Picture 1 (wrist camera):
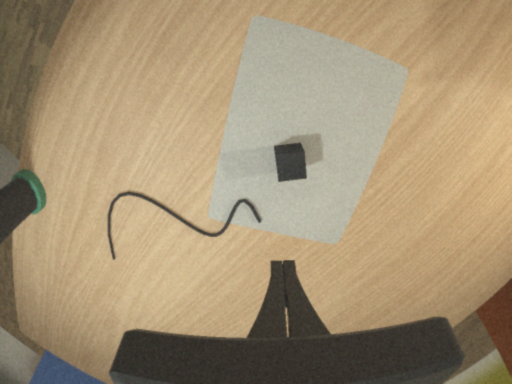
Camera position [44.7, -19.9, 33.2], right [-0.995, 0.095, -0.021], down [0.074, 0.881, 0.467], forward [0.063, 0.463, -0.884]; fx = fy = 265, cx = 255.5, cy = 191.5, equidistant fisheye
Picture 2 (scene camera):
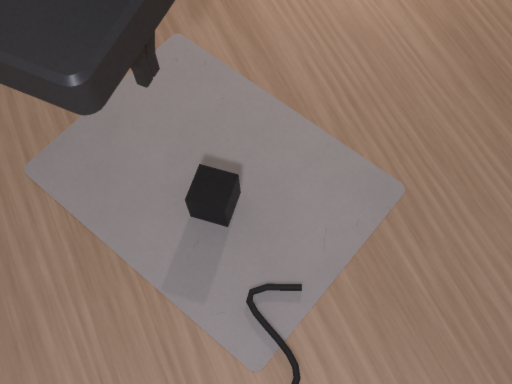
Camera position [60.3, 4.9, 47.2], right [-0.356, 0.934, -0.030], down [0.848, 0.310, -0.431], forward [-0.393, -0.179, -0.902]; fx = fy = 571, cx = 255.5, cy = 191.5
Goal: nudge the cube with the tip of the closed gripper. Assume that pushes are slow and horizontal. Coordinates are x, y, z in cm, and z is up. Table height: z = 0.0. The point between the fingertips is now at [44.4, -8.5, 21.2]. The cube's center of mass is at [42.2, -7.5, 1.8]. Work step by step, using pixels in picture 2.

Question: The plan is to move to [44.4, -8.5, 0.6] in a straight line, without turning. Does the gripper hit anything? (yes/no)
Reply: Path of the gripper's tip: [148, 76] to [194, 219]
Height above the table: 21.2 cm to 0.6 cm
After 17.7 cm, a finger hits the cube at [195, 202].
Answer: yes
